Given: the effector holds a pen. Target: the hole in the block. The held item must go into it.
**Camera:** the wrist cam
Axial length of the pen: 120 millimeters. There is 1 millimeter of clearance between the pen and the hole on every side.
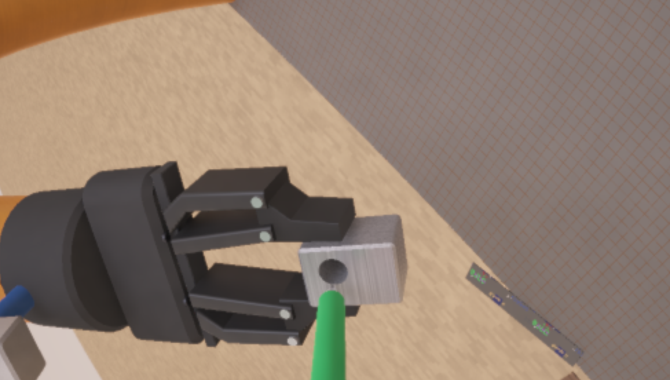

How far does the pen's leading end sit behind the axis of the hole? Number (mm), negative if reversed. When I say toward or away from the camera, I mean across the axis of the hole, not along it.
+6.6
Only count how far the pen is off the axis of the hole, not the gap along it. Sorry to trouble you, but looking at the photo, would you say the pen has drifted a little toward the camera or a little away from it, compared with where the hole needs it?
away
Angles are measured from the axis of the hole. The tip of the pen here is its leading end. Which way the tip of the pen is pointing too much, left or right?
It points too much to the left.
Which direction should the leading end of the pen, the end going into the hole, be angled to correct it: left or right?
right
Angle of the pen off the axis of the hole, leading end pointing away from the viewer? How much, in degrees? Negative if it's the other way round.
+17
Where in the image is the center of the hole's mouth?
(333, 271)
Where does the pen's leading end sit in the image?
(332, 286)
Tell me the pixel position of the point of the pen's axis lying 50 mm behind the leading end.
(330, 335)
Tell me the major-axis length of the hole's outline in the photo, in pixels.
30 px
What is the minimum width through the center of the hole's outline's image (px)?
25 px
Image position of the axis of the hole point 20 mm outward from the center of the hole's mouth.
(322, 300)
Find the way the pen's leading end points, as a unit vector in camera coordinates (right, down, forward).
[0.03, -0.21, 0.98]
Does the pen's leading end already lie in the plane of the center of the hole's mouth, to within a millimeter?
Yes
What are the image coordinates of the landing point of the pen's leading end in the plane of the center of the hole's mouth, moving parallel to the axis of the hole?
(332, 286)
